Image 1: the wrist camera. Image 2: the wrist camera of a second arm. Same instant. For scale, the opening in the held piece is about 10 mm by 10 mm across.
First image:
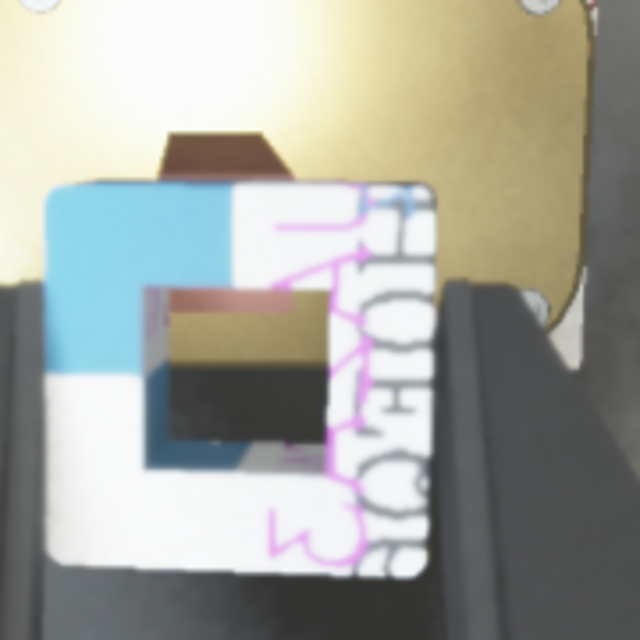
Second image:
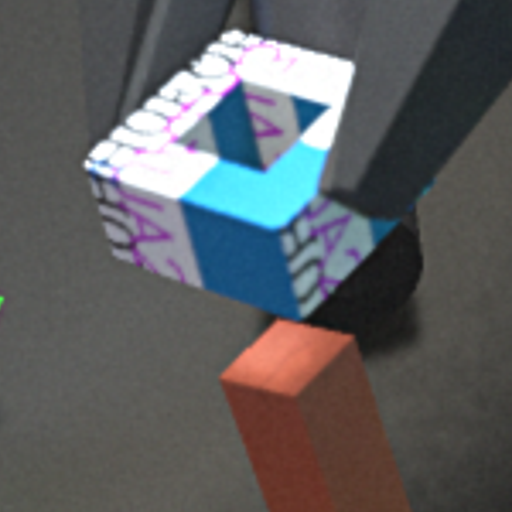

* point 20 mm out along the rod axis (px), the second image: (217, 159)
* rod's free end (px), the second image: (286, 356)
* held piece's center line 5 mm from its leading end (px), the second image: (264, 172)

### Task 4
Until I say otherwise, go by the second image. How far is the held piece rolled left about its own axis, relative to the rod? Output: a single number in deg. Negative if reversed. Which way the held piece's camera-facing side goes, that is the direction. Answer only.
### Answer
0

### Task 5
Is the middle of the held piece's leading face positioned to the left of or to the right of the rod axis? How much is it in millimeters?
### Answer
3 mm right

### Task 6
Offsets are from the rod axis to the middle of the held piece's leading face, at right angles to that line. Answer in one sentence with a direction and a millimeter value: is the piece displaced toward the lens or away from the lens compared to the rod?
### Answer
It is displaced 5 mm away from the lens.
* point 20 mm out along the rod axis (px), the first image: (232, 286)
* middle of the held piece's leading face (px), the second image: (276, 219)
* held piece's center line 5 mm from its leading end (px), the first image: (245, 369)
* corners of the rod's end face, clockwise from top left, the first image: (156, 174), (294, 175), (293, 312), (157, 312)
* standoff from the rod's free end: 10 mm
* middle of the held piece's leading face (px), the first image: (255, 357)
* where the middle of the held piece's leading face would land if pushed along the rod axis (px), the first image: (249, 329)
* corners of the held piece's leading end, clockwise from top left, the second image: (109, 258), (253, 124), (441, 180), (301, 325)
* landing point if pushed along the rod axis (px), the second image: (309, 317)
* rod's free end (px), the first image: (225, 244)

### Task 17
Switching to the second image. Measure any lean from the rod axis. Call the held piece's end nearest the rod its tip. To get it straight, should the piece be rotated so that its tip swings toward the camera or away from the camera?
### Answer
Toward the camera

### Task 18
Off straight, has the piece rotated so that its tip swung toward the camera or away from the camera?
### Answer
Away from the camera
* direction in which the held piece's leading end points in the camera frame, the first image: [0.13, -0.18, 0.97]
